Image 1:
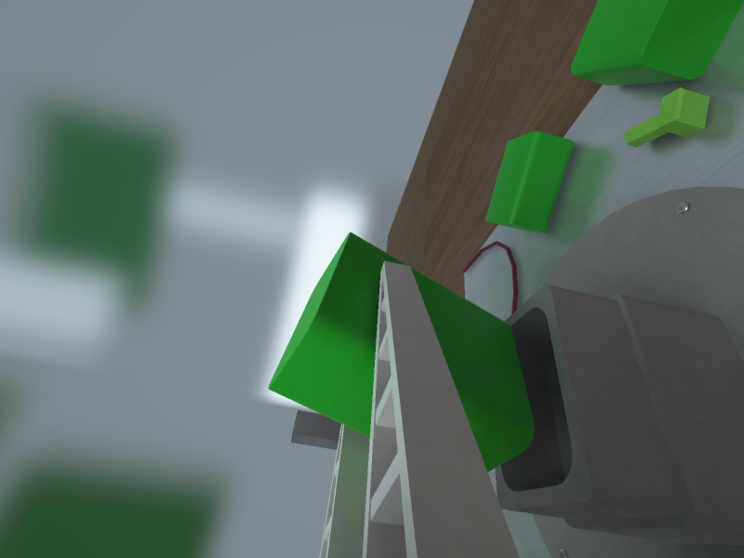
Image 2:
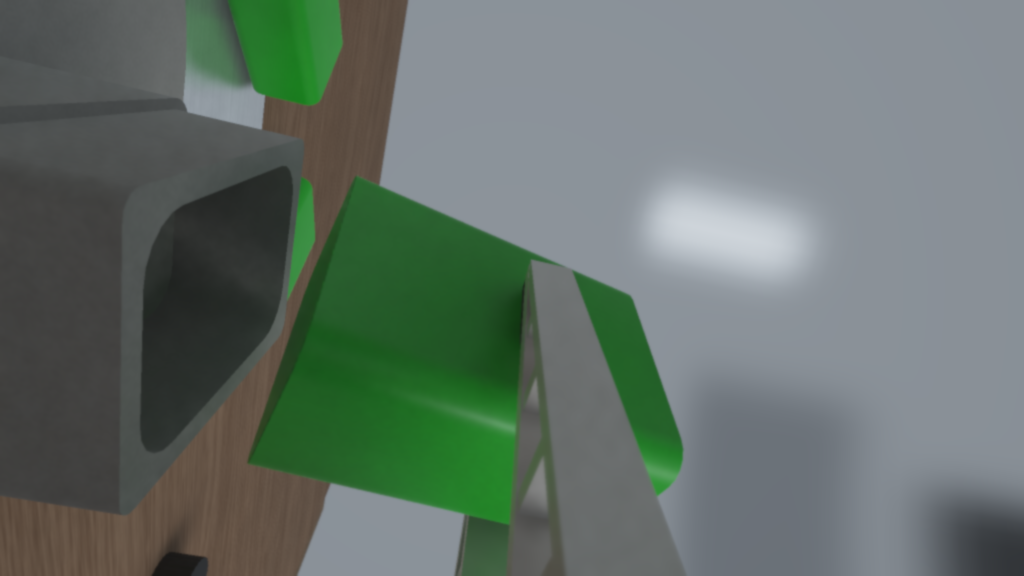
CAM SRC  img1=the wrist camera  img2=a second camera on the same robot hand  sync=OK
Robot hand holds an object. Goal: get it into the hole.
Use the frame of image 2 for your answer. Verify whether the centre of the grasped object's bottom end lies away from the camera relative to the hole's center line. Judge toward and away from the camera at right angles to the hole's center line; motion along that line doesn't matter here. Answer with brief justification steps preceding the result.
Image 2: leading end at (306, 304), hole at (233, 288)
Image 1: leading end at (486, 394), hole at (523, 395)
Let g be the gap along the axis, d the offset away from image 2's camera, and s the offset downward in image 2
s ≈ 0.3 mm
In image 2 it looks 10.4 mm out along the axis: 0.94 g + 0.33 d = 10.4
In image 1 it looks 1.7 mm across the axis (down is positive): -1.0 d + 0.04 s = 1.7
Solving: g = 11.7 mm, d = -1.7 mm
=> no
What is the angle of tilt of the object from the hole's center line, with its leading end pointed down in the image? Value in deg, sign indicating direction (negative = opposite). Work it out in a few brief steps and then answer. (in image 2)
Leading end at (306, 304)
30 mm back along its center line: (480, 363)
If it were straight, that would be at (497, 343)
The difference has a component of 24.4 px down in the image
At about 6.09 px/mm, that's 24.4 / 6.09 = 4.0 mm
Its back end leans asin(4.0 / 30) = 8° that way, so its leading end points up in the image
=> -8
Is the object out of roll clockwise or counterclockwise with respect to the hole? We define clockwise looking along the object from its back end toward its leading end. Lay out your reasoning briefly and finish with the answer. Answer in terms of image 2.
Across its leading end, its midline runs from (280, 362) to (337, 236)
Matched to the hole, that would run from (275, 379) to (341, 223)
So it's rolled about 18° counterclockwise
=> counterclockwise
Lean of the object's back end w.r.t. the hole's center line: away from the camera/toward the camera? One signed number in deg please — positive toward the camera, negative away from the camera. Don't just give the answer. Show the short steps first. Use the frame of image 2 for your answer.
If it were straight, the object would be seen about 77° from end-on
It's seen about 93° from end-on
Its back end leans 93 - 77 = 16° away from the camera, so its leading end points toward the camera
=> -16
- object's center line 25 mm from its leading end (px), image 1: (414, 356)
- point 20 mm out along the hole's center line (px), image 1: (459, 383)
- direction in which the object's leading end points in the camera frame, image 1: [0.86, 0.48, 0.18]
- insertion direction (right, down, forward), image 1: [0.97, 0.21, 0.11]
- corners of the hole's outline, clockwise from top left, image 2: (144, 220), (296, 159), (278, 322), (138, 479)
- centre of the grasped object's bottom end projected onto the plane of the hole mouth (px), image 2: (229, 288)
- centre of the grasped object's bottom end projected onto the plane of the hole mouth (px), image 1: (523, 401)
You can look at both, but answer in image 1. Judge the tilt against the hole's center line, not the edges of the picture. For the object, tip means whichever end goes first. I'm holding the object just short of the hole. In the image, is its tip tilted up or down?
Down
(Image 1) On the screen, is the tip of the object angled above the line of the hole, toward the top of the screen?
No
